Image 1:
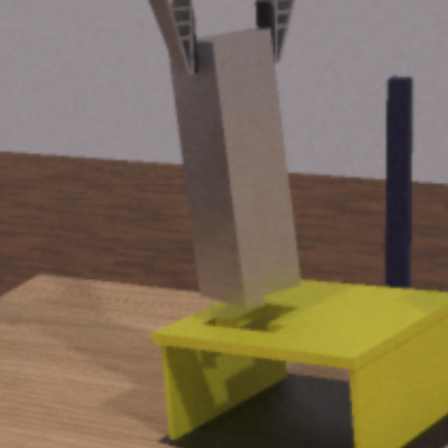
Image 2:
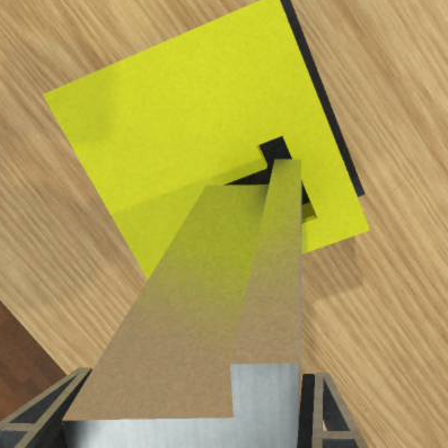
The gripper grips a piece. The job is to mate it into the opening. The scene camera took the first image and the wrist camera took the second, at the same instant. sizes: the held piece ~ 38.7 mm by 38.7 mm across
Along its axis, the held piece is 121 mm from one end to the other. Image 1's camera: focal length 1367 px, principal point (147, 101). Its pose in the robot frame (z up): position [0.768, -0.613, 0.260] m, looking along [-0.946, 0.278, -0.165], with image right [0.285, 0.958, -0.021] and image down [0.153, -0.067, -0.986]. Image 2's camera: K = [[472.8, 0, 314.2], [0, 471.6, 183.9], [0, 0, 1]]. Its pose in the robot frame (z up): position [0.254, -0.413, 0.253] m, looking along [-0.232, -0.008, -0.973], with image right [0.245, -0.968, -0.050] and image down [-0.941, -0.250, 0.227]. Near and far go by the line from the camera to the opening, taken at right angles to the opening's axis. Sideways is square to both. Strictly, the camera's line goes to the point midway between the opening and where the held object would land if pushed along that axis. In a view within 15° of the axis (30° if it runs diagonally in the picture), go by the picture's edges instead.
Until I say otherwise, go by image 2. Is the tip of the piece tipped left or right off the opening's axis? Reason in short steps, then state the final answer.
Tip at (254, 204)
50 mm back along its center line: (239, 261)
If it were straight, that would be at (232, 260)
The difference has a component of 6.2 px right
At about 3.22 px/mm, that's 6.2 / 3.22 = 1.9 mm
Its back end leans asin(1.9 / 50) = 2° that way, so its tip points left
Final answer: Left

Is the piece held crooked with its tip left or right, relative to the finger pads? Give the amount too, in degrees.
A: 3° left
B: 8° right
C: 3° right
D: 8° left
A

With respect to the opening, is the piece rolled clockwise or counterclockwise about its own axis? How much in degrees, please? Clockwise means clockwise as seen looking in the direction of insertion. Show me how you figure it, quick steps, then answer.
Across its tip, its midline runs from (207, 205) to (301, 204)
Matched to the opening, that would run from (212, 221) to (298, 188)
So it's rolled about 22° clockwise
Final answer: Clockwise, 22°
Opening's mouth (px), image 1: (260, 316)
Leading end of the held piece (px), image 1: (256, 292)
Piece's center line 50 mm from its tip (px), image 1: (243, 187)
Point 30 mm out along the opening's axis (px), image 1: (254, 253)
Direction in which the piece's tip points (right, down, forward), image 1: [0.13, 0.98, 0.12]
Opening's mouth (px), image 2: (258, 193)
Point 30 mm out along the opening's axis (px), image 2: (247, 220)
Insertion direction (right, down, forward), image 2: [0.02, -0.31, 0.95]
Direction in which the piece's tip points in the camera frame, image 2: [-0.02, -0.32, 0.95]
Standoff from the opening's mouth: 11.7 mm
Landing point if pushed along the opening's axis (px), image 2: (258, 195)
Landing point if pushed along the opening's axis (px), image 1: (259, 316)
